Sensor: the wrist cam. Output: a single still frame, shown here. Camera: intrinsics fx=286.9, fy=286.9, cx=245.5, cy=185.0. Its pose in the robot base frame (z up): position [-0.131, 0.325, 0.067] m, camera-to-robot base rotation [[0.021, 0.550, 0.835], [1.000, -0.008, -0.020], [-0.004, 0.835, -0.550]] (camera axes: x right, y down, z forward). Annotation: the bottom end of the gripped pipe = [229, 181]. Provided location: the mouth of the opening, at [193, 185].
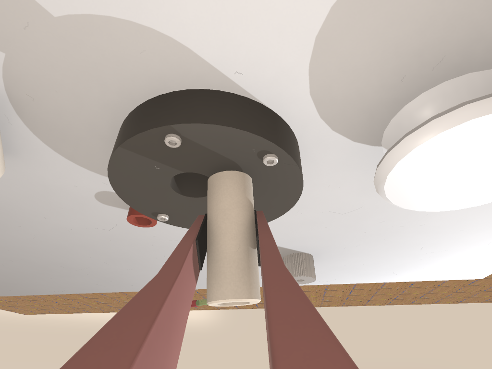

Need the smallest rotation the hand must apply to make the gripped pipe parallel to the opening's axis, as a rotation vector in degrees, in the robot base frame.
[3, -6, 0]
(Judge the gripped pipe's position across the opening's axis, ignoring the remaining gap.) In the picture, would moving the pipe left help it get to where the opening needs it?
Yes
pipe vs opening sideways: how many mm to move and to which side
17.3 mm, left
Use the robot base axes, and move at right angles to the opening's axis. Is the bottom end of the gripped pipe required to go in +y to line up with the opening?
No
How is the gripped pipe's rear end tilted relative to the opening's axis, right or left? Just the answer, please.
Right
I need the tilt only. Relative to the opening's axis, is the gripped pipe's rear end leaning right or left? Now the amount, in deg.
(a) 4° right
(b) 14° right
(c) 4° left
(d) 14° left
a
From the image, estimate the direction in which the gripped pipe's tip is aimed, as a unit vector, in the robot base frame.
[-0.10, -0.06, -0.99]
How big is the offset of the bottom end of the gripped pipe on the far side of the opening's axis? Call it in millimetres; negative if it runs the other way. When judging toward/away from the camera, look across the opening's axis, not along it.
-10.8
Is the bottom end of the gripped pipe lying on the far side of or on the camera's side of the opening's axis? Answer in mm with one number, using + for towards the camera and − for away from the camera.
+10.8
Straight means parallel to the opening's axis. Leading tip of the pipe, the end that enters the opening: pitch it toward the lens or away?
Away
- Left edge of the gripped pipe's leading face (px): [207, 181]
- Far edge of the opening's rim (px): [193, 197]
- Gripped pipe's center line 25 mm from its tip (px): [231, 233]
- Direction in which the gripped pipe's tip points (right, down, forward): [-0.05, -0.89, 0.46]
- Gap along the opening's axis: 3.1 mm
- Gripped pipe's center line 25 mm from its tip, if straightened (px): [227, 231]
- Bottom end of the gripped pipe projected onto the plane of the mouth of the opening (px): [230, 176]
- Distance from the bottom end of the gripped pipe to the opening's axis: 20.4 mm
